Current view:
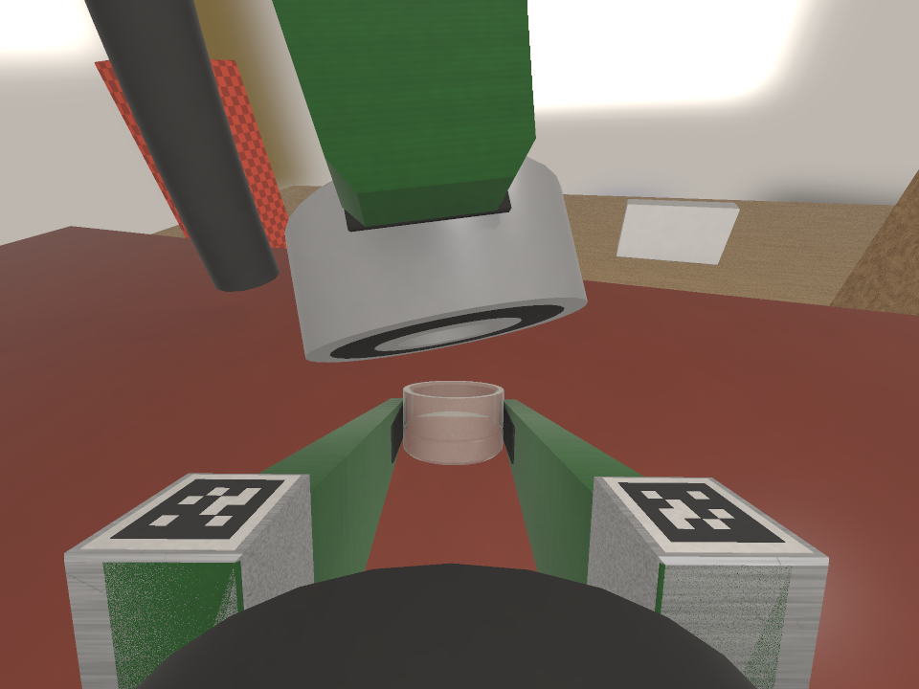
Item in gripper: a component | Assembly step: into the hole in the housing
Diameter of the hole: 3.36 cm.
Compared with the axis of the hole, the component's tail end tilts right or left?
left

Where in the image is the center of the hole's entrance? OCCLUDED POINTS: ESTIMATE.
(453, 388)

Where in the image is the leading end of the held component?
(448, 335)

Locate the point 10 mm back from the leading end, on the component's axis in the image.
(433, 258)

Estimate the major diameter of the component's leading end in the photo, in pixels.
287

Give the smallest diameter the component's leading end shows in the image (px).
33

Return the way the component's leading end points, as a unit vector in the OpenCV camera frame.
[0.20, 0.98, -0.07]

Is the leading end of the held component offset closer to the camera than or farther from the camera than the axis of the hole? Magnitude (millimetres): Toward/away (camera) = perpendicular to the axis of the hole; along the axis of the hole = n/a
Unclear from this view: somewhere between 103 mm closer and 93 mm closer. I'd look again from closer, or from another side.

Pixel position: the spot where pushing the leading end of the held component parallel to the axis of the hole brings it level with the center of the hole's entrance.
(446, 519)

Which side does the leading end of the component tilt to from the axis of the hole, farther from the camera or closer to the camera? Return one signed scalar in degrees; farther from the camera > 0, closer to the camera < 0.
-8

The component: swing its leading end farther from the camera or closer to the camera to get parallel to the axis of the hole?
farther
